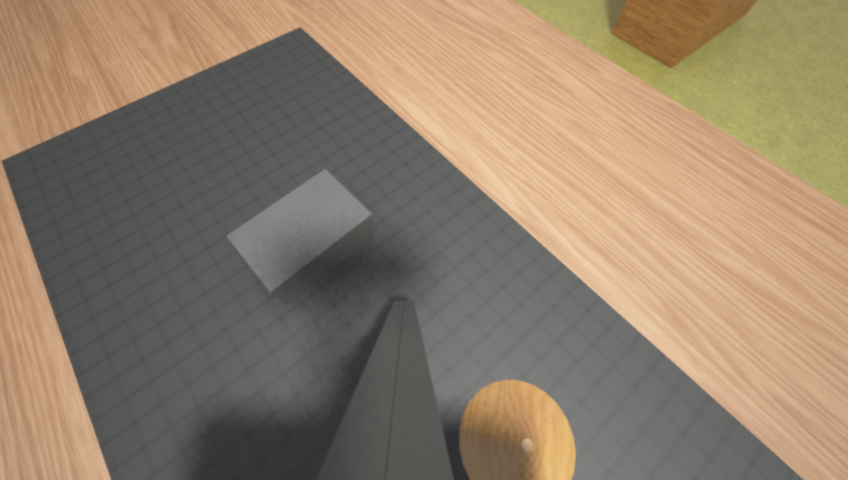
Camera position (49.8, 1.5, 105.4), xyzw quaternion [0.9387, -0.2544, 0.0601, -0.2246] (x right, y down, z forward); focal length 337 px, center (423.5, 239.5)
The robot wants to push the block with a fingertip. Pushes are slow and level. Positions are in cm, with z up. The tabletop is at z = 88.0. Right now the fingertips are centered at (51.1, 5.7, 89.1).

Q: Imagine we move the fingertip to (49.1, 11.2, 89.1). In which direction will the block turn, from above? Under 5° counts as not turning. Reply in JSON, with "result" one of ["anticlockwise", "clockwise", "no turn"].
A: {"result": "no turn"}
